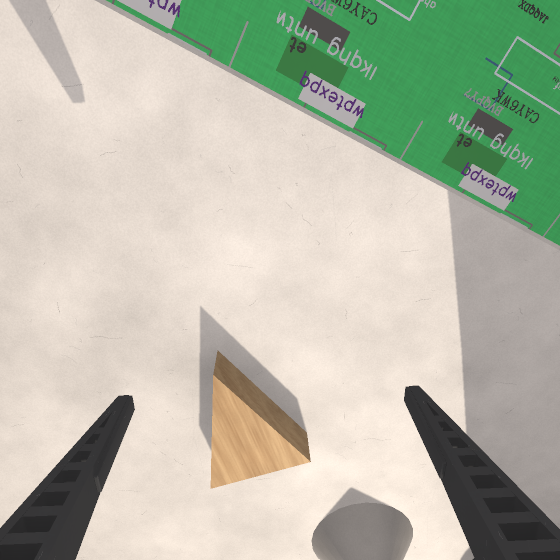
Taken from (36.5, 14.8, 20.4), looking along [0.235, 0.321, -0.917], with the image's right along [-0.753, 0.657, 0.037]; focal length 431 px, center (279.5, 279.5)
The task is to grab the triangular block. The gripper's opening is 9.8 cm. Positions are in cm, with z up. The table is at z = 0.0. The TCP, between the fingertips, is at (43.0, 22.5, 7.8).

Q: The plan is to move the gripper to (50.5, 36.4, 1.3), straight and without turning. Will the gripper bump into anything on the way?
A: No

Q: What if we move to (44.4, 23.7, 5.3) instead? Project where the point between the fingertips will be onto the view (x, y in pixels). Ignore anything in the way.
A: (264, 394)

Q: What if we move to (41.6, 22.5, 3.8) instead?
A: (293, 320)

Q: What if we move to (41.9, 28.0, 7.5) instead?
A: (381, 457)

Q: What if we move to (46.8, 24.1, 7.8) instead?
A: (226, 473)
